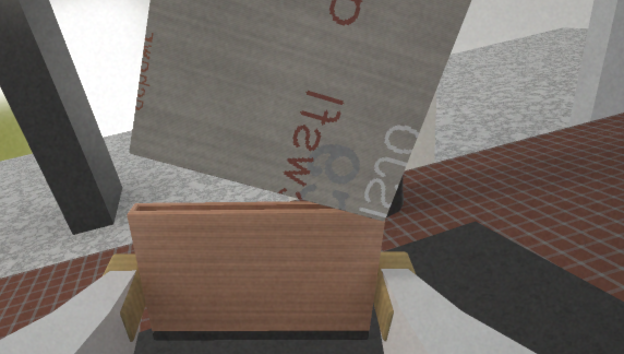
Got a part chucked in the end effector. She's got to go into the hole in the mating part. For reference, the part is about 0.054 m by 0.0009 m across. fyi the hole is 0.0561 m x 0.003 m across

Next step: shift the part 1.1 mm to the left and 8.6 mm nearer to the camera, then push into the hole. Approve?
Not yet. That move goes the wrong way. Tilt the part's rear end 16.5° to the left and 8.2° nearer to the camera, pivoting on its tip. Move the part 1.1 mm to the left and 8.6 mm further from the camera. Then guide it straight in.
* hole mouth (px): [256, 206]
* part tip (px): [260, 188]
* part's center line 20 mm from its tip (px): [287, 86]
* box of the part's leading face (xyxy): [135, 154, 378, 220]
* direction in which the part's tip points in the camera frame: [-0.26, 0.89, 0.37]
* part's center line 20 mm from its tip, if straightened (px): [257, 83]
